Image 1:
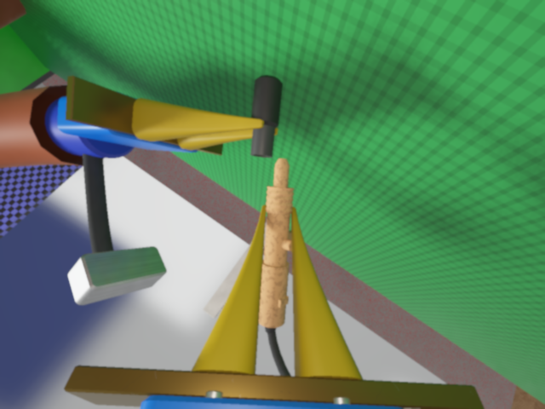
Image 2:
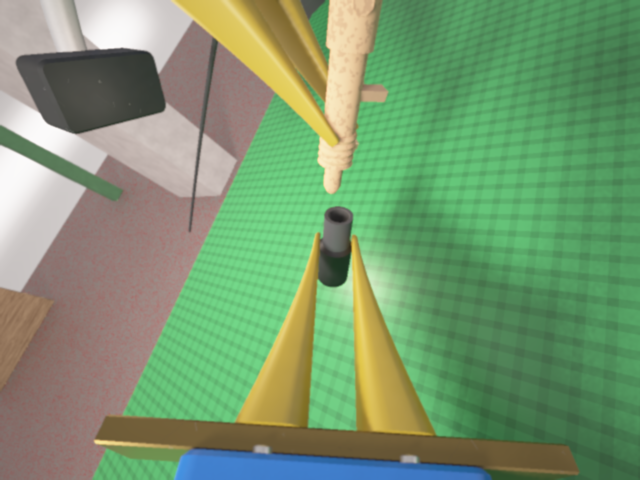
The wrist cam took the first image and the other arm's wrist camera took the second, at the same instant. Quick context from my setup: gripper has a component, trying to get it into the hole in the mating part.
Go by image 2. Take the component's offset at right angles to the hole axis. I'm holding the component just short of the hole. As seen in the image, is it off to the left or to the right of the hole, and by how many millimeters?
To the left, 4.0 mm

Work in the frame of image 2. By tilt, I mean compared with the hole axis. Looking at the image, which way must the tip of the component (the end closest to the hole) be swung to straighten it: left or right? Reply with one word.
right

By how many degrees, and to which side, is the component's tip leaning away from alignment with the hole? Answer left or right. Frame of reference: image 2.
2 degrees, left

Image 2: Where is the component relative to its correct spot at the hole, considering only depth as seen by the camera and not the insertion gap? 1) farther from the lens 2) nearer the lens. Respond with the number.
1

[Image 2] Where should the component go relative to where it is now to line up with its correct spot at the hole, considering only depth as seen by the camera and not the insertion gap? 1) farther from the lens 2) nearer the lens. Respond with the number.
2
